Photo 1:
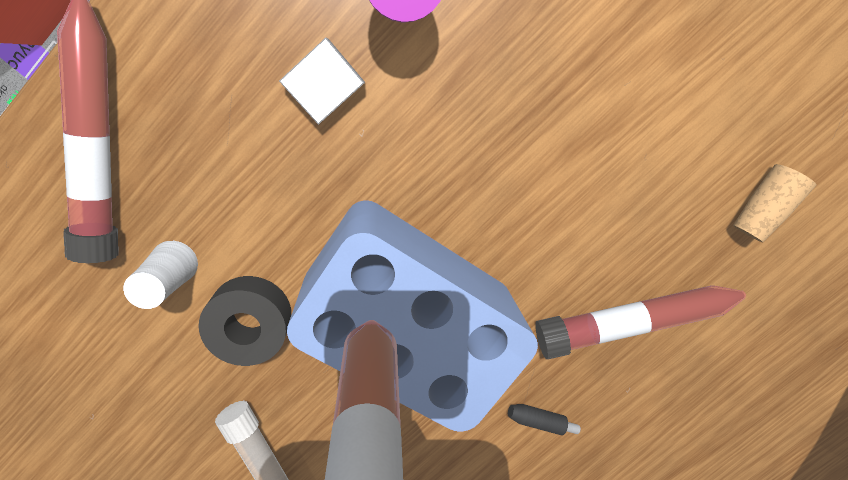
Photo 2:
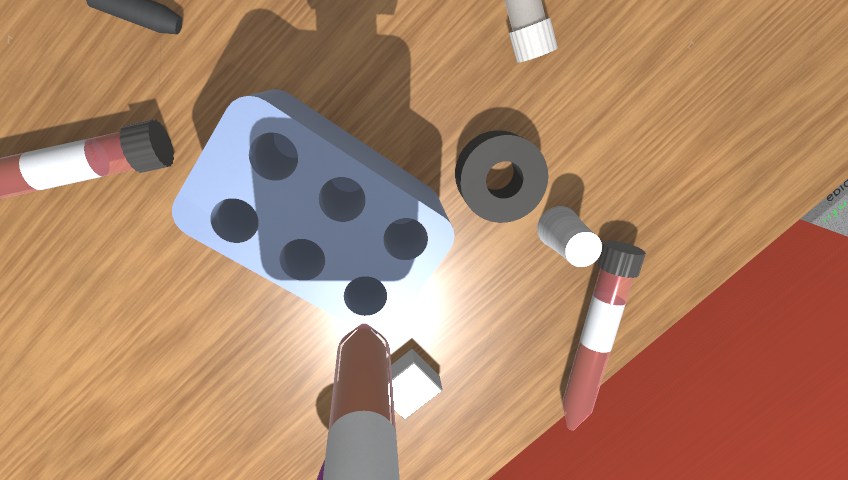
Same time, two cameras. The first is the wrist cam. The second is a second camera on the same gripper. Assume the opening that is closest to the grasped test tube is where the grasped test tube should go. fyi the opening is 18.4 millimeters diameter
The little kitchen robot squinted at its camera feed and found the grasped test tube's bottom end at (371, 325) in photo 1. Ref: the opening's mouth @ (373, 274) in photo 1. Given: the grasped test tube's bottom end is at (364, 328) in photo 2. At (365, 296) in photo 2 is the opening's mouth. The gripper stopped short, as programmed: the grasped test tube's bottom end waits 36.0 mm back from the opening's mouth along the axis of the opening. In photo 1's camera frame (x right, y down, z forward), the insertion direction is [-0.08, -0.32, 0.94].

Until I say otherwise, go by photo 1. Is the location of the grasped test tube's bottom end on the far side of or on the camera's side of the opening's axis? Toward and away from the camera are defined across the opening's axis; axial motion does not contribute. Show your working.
Photo 1: tip at (371, 325), opening at (373, 274)
Photo 2: tip at (364, 328), opening at (365, 296)
Let g be the gap along the axis, d the offset away from photo 1's camera, and s the offset to the right in photo 1
s ≈ -0.1 mm
In photo 1 it looks 17.9 mm out along the axis: 0.39 g + 0.92 d = 17.9
In photo 2 it looks 11.5 mm out along the axis: 0.43 g - 0.9 d + 0.02 s = 11.5
Solving: g = 35.8 mm, d = 4.3 mm
So: far side
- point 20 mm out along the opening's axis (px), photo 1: (372, 295)
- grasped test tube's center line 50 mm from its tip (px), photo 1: (367, 415)
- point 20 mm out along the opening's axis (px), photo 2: (364, 318)
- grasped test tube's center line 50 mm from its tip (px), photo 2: (362, 421)
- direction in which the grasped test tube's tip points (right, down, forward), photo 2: [-0.10, -0.33, 0.94]
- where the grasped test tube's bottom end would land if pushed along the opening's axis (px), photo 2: (365, 287)
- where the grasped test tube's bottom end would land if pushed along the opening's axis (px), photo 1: (372, 284)
